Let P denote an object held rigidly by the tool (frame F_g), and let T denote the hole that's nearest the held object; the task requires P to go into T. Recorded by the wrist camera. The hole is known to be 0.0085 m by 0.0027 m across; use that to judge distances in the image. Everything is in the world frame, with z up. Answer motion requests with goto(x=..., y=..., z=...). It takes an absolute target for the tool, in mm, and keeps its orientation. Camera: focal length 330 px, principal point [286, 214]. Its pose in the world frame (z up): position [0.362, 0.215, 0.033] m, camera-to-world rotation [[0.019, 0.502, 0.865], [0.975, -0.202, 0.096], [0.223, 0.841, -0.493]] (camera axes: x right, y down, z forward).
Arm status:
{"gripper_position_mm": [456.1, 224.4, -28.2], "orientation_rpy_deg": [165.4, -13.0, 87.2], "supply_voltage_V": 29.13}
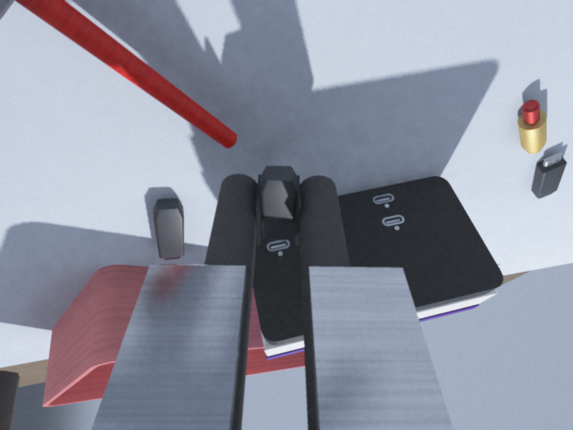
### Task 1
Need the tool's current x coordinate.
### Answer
456.1
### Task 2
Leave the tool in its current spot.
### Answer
goto(x=456.1, y=224.4, z=-28.2)
